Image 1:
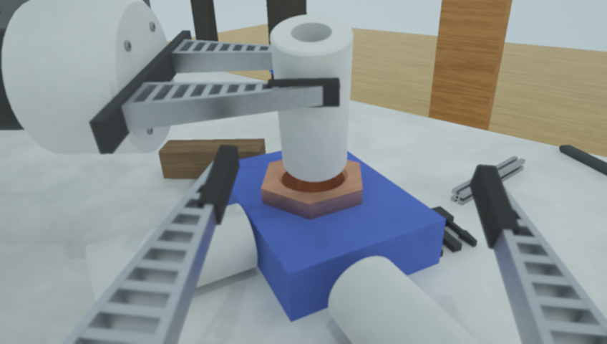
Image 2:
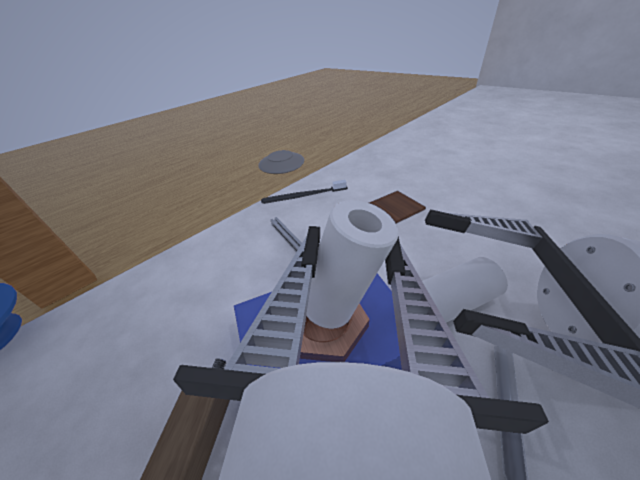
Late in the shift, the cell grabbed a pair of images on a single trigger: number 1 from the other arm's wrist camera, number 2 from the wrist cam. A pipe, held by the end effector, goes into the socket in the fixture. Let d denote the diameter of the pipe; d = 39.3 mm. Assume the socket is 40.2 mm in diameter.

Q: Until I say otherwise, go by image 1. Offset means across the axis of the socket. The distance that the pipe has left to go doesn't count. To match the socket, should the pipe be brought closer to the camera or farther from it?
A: Farther

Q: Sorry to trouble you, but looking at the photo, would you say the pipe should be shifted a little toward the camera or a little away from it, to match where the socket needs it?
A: away

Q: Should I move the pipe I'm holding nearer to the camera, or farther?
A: I should move it farther.

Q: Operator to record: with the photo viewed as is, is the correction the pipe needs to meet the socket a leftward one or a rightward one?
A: Leftward

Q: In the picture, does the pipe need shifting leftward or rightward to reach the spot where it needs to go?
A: It needs shifting leftward.

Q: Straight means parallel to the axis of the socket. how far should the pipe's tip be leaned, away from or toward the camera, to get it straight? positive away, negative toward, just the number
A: -18°

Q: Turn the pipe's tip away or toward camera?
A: toward
